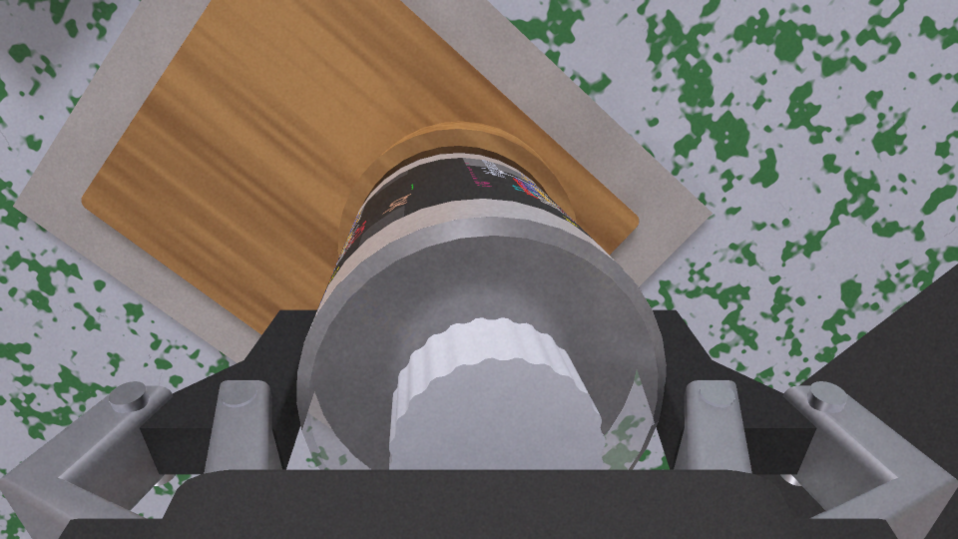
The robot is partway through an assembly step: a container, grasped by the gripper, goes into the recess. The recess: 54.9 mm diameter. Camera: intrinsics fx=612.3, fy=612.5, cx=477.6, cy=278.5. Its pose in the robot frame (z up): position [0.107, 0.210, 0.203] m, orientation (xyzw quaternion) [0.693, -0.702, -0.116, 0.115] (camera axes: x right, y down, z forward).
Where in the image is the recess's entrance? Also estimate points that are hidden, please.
(458, 252)
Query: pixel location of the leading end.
(457, 261)
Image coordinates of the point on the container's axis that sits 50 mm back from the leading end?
(476, 350)
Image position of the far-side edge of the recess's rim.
(448, 347)
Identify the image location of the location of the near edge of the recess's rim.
(470, 146)
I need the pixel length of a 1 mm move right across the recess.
3.8
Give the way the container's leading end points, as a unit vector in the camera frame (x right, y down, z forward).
[-0.09, -0.32, 0.94]
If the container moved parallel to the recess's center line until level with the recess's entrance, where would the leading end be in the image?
(458, 249)
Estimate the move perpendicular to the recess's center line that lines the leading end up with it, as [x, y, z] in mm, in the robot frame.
[-0.8, 0.0, 0.0]
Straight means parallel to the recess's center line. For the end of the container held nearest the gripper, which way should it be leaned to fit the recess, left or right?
left
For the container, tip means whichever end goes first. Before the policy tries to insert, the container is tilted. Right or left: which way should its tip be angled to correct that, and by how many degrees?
Right, 5 degrees
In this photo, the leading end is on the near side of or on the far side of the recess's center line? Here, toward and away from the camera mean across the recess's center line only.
near side
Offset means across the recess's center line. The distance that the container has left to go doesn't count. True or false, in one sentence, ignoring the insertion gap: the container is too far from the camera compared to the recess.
False, it is not too far from the camera.
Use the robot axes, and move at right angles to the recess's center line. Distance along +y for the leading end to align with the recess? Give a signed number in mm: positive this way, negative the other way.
0.0
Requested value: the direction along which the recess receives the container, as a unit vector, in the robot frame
[0.00, 0.00, -1.00]
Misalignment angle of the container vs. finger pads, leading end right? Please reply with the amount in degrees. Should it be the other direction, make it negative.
-5
